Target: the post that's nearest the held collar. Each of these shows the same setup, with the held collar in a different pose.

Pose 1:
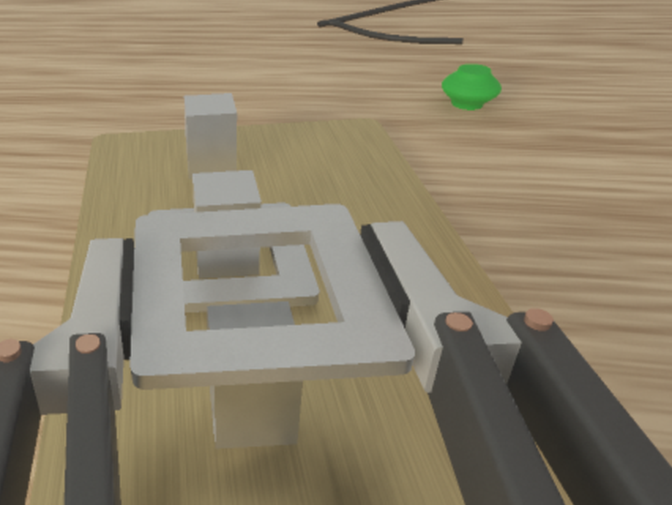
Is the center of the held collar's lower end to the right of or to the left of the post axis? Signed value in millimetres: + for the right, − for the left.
0.0
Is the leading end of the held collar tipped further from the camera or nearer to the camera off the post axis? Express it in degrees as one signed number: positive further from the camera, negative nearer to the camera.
0
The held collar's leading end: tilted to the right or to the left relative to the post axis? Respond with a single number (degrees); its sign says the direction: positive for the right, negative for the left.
0
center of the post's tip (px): (253, 332)
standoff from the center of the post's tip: 13.1 mm

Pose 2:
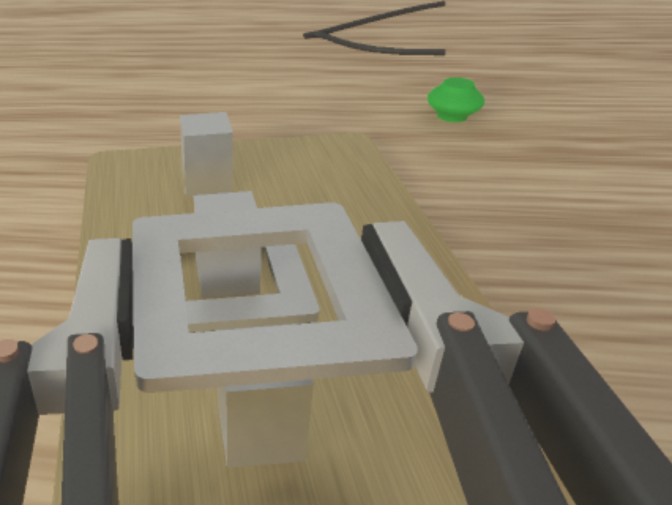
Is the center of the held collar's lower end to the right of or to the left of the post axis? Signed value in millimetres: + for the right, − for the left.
-2.4
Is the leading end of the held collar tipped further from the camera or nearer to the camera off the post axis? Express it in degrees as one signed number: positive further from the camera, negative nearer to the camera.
0
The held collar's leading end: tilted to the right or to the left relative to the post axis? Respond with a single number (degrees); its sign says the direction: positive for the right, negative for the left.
0
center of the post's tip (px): (262, 355)
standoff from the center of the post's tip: 22.4 mm

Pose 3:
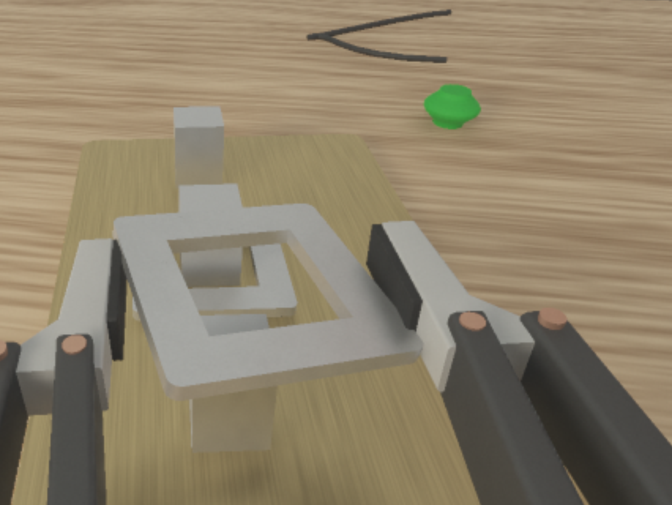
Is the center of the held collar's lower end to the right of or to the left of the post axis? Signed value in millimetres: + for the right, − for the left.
4.0
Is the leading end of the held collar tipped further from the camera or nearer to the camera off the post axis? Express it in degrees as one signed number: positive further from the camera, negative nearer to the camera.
-1
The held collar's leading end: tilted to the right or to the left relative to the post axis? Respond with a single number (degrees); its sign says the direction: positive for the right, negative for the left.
-6
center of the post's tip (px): (231, 342)
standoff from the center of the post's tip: 20.7 mm

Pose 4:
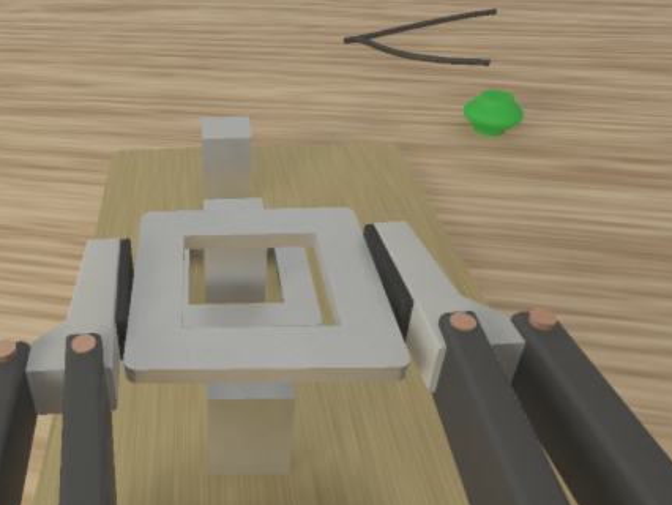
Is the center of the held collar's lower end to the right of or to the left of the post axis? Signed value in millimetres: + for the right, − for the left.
1.0
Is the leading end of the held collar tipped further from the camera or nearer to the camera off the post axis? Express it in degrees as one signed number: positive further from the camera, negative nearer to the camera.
0
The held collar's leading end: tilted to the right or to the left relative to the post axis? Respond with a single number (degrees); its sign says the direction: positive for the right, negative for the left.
0
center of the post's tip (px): (248, 365)
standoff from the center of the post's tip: 23.9 mm

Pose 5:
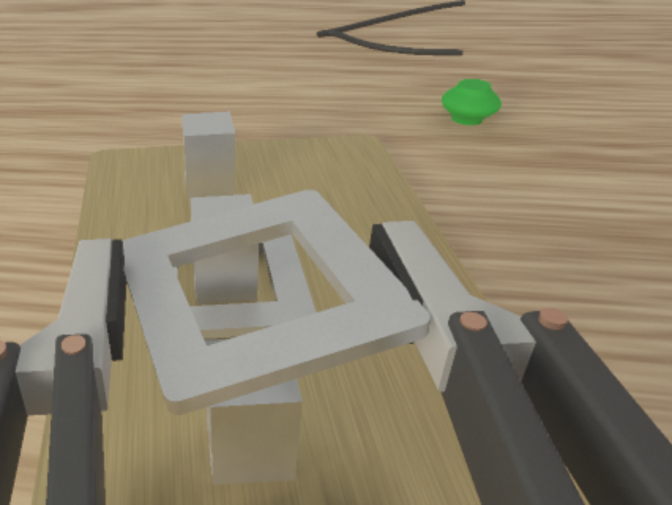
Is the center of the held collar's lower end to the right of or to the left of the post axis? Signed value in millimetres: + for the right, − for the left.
0.7
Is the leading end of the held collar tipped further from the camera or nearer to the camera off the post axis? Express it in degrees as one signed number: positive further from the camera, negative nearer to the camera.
1
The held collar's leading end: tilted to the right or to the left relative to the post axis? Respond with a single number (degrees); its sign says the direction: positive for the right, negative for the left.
6
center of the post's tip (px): (250, 369)
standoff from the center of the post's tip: 19.3 mm
